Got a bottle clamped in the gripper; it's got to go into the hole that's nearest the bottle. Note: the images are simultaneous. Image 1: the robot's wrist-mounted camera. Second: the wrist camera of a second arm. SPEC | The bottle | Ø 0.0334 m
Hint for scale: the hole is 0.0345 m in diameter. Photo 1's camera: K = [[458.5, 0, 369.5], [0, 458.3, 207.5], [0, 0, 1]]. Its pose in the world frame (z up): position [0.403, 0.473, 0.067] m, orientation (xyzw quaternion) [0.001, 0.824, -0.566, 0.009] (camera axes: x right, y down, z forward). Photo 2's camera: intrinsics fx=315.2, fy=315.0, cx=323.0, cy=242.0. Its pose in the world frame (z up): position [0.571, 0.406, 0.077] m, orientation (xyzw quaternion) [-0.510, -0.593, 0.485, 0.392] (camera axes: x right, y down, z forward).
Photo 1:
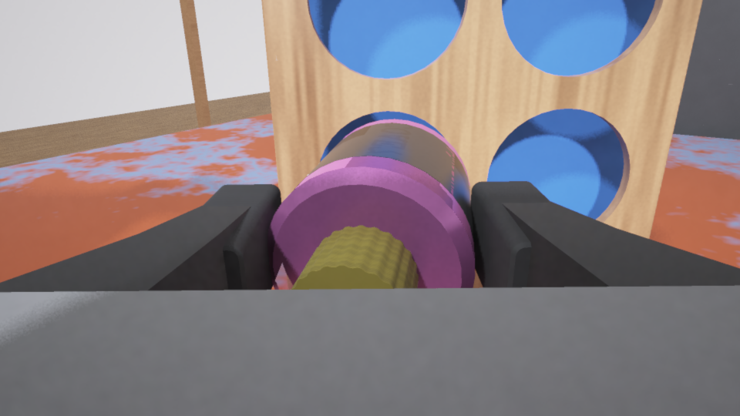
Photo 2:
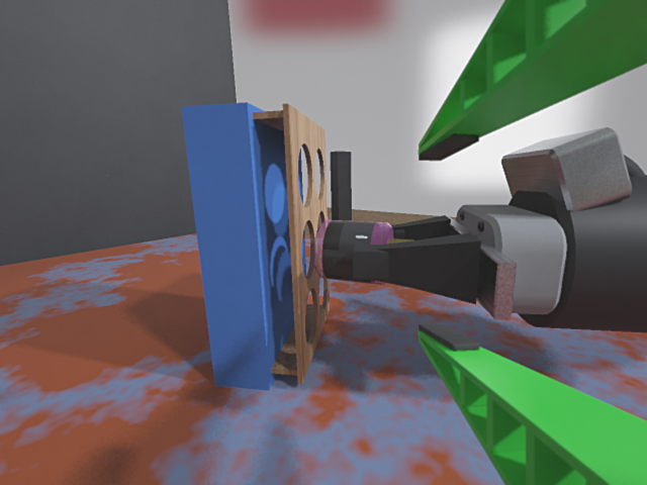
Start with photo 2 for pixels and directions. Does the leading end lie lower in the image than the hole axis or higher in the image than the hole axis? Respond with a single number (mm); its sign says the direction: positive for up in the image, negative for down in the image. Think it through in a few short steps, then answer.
Leading end at (322, 248), hole at (309, 250)
Gap along the axis ≈ 7.5 mm
Pushed straight in, it lands at (309, 248)
Its miss has a component of 1.4 px up in the image
Scale that way ≈ 1.73 px/mm
Offset = 1.4 / 1.73 = 0.8 mm
So: +0.8

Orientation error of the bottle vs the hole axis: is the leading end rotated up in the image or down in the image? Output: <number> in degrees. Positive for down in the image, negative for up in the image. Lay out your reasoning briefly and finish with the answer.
Leading end at (322, 248)
10 mm back along its center line: (339, 250)
If it were straight, that would be at (339, 249)
The difference has a component of 1.1 px down in the image
At about 1.77 px/mm, that's 1.1 / 1.77 = 0.6 mm
Its back end leans asin(0.6 / 10) = 3° that way, so its leading end points up in the image
So: -3

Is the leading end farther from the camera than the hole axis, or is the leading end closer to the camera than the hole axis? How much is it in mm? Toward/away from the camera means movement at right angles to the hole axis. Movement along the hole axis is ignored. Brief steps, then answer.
Photo 2: leading end at (322, 248), hole at (309, 250)
Photo 1: leading end at (395, 190), hole at (387, 181)
Let g be the gap along the axis, d the offset away from photo 2's camera, and s the offset downward in photo 2
s ≈ -0.8 mm
In photo 2 it looks 7.7 mm out along the axis: 0.98 g + 0.22 d = 7.7
In photo 1 it looks 1.6 mm across the axis (right is positive): 0.94 d - 0.33 s = 1.6
Solving: g = 7.5 mm, d = 1.4 mm
So: 1.4 mm farther

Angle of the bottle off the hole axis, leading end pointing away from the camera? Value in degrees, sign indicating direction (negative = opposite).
+9
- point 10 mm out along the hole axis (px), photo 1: (389, 195)
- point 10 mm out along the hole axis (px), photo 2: (326, 250)
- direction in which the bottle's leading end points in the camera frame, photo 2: [-0.94, -0.07, 0.33]
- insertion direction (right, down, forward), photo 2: [-0.98, -0.01, 0.17]
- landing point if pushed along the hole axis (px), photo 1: (394, 180)

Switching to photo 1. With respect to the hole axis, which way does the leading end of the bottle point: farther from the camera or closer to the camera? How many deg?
0 degrees

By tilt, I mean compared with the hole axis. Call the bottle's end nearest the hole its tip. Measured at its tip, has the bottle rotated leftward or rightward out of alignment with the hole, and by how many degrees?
Rightward, 10°
